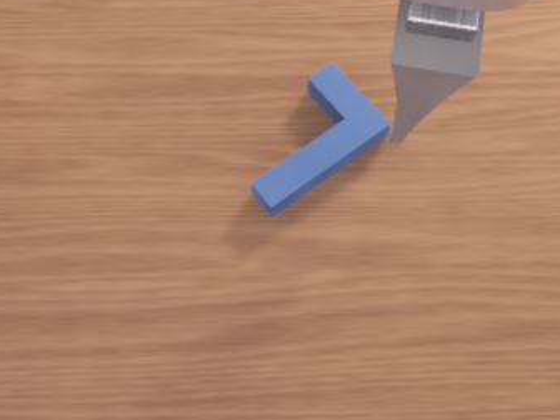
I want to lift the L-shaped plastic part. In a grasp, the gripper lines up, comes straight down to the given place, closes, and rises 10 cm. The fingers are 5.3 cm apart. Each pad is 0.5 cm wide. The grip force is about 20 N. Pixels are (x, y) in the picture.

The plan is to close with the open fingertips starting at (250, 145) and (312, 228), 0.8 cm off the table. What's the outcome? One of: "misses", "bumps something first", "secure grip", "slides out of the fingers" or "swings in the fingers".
secure grip
